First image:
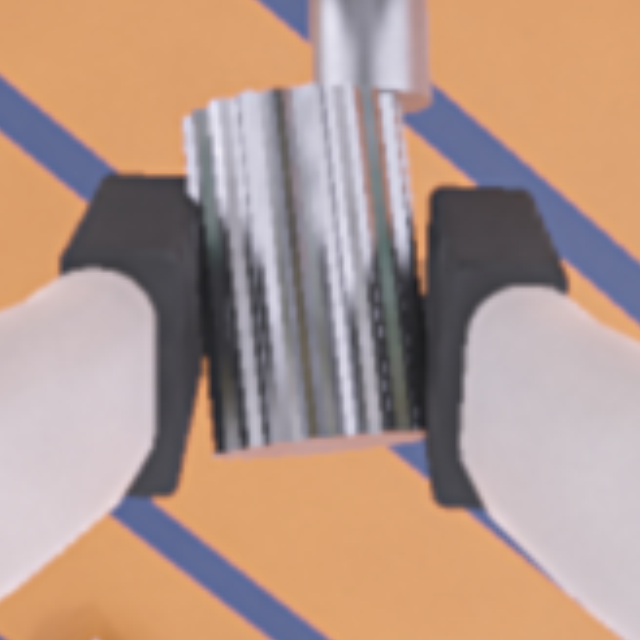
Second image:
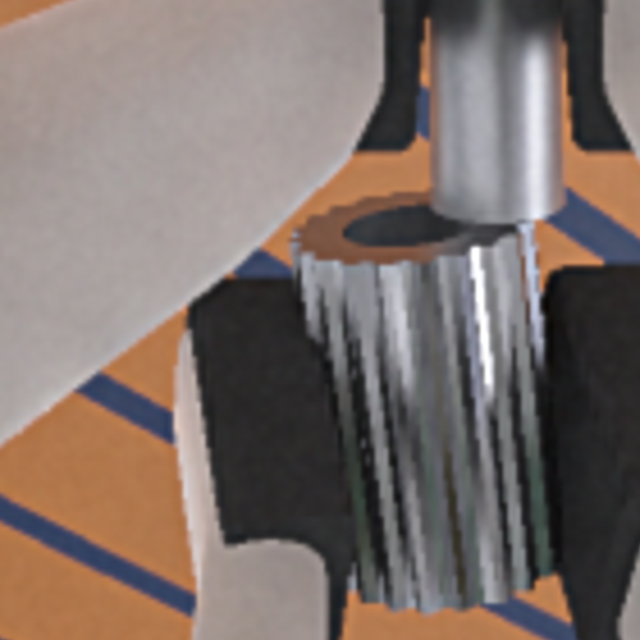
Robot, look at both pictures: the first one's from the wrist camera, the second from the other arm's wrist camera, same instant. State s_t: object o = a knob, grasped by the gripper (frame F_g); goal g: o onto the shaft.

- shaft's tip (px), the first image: [371, 103]
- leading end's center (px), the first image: [291, 114]
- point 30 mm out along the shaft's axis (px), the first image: [381, 528]
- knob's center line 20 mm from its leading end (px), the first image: [320, 395]
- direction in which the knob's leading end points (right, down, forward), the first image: [-0.10, -0.99, 0.13]
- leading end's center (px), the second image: [411, 225]
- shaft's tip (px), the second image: [497, 203]
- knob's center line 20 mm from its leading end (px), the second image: [444, 511]
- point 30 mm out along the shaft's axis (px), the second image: [502, 621]
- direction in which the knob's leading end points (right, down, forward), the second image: [-0.10, -0.98, -0.17]
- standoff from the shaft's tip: 0.8 mm
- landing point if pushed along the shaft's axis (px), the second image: [410, 212]
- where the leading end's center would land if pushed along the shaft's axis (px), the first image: [290, 103]
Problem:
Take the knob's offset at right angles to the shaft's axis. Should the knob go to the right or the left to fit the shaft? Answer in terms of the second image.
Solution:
It should go to the right.
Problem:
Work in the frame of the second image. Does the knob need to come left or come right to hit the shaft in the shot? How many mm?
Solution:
Right, 5.5 mm
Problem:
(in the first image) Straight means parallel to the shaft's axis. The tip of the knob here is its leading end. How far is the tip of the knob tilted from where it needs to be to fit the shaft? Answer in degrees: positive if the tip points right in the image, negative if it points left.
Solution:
-5°
